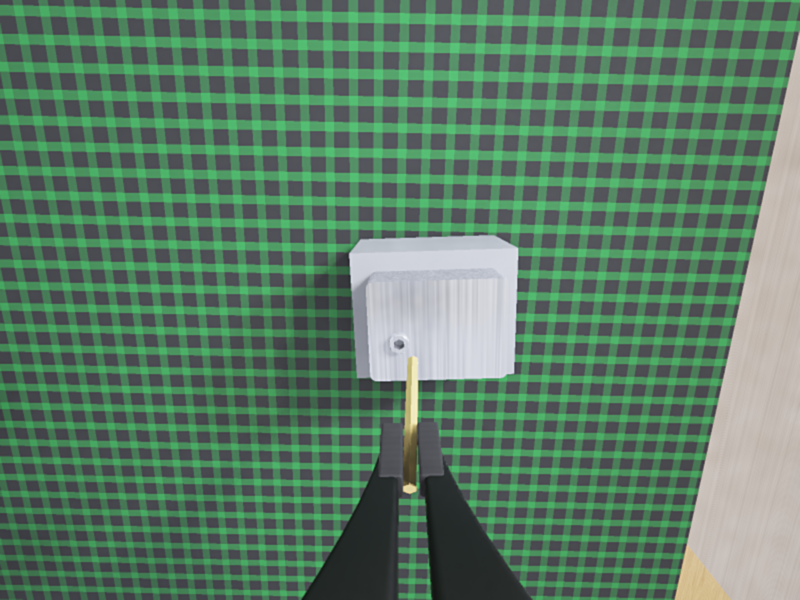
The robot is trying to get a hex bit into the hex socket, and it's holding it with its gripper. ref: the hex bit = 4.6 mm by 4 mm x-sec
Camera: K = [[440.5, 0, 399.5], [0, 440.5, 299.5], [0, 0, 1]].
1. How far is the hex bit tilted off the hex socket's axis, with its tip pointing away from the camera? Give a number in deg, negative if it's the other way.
-16
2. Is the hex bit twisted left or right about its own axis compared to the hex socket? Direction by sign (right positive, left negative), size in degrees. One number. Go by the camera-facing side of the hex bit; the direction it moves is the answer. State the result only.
0
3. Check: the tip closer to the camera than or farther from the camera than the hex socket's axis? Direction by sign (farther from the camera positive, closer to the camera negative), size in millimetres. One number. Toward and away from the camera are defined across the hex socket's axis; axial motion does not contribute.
-4
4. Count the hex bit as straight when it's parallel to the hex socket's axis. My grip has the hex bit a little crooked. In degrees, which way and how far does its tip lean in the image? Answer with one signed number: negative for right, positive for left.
-2°
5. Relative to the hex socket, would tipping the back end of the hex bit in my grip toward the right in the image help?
Yes
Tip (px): (412, 359)
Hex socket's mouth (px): (399, 344)
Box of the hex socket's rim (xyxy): [393, 339, 404, 349]
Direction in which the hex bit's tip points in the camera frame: [0.04, -0.51, 0.86]
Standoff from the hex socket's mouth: 28 mm
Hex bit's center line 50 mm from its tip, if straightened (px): (416, 426)
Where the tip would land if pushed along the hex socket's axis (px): (411, 336)
